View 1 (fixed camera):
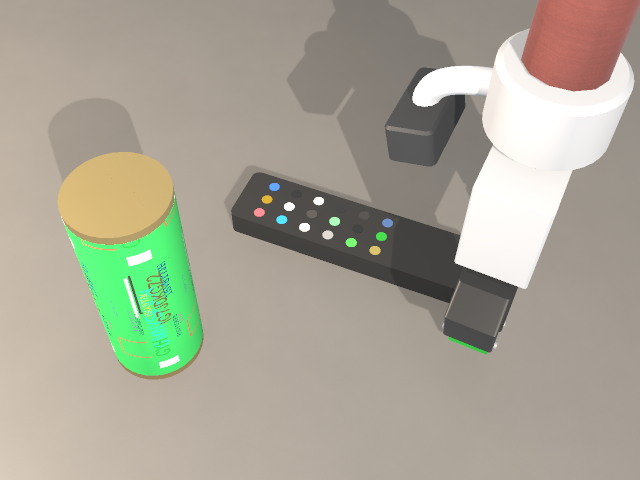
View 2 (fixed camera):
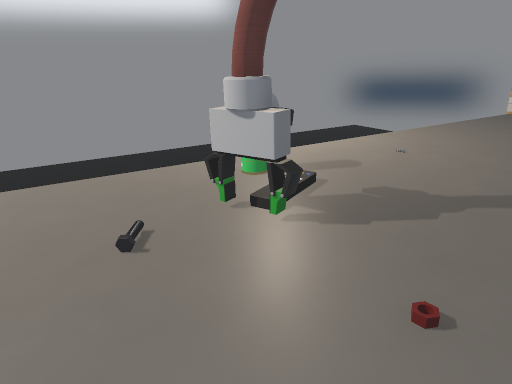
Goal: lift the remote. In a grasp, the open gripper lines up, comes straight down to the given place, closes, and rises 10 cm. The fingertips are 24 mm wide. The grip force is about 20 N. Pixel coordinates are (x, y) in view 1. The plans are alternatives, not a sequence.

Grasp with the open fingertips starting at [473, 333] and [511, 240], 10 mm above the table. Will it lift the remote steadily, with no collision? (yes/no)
no

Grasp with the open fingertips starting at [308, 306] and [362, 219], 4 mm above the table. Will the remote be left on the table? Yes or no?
Yes

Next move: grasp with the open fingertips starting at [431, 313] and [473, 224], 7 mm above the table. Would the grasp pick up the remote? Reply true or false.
true

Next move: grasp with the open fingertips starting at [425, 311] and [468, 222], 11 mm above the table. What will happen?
It's held firmly, and lifts cleanly.

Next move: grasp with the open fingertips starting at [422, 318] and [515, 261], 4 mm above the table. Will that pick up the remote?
No

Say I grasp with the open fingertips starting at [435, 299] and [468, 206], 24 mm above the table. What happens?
The fingers miss it, and close on air.
